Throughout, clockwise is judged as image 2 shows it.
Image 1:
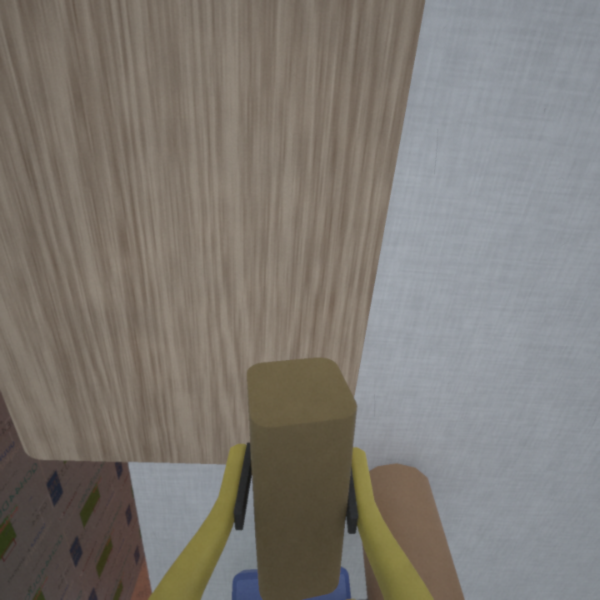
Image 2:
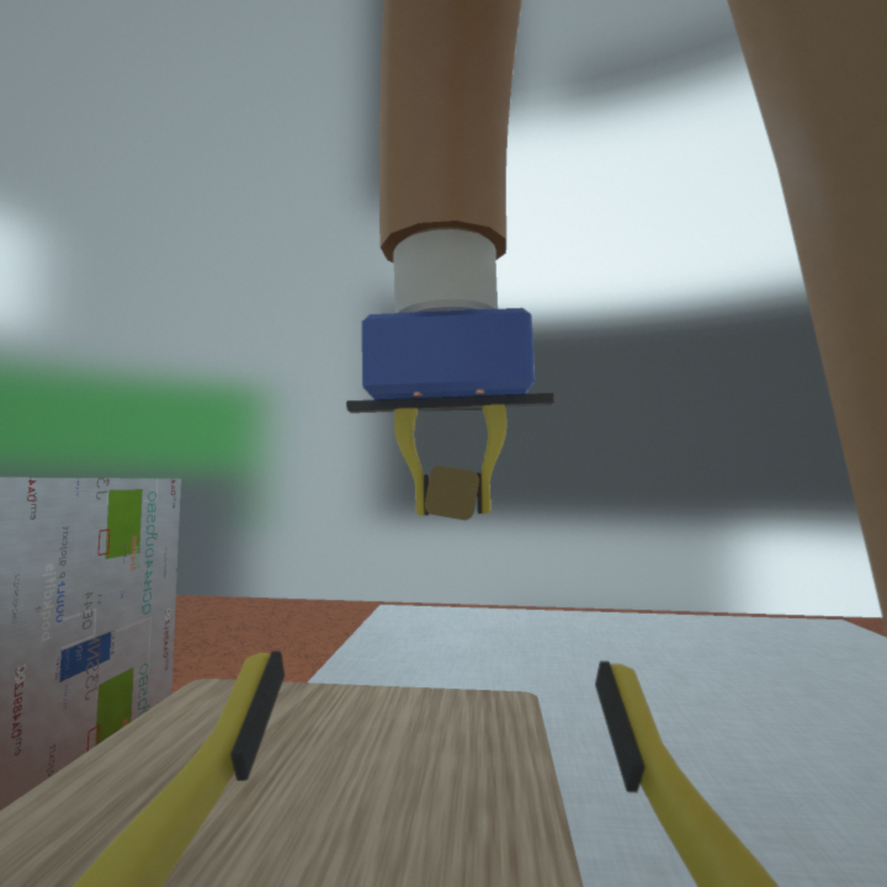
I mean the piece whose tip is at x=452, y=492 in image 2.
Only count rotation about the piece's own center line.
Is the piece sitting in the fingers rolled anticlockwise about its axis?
no
